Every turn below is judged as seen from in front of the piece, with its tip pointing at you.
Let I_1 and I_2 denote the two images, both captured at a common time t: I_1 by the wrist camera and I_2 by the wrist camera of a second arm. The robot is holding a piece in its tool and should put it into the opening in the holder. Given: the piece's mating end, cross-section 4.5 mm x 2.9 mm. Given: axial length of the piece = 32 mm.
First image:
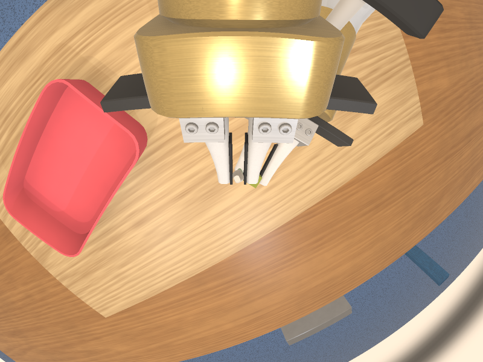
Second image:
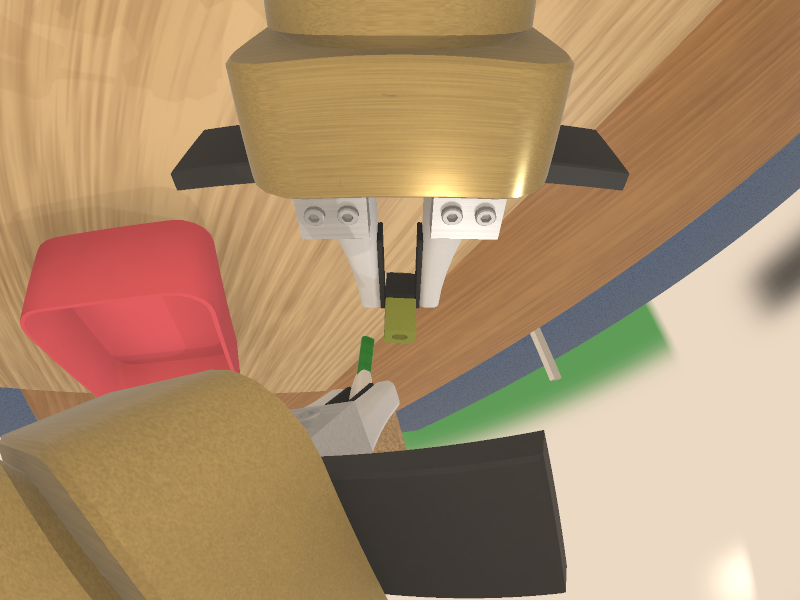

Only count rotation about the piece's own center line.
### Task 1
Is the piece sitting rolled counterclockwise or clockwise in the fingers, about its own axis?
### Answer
clockwise
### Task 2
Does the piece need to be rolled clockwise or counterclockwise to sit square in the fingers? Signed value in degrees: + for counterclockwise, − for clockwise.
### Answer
26
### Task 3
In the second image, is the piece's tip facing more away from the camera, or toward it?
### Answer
away
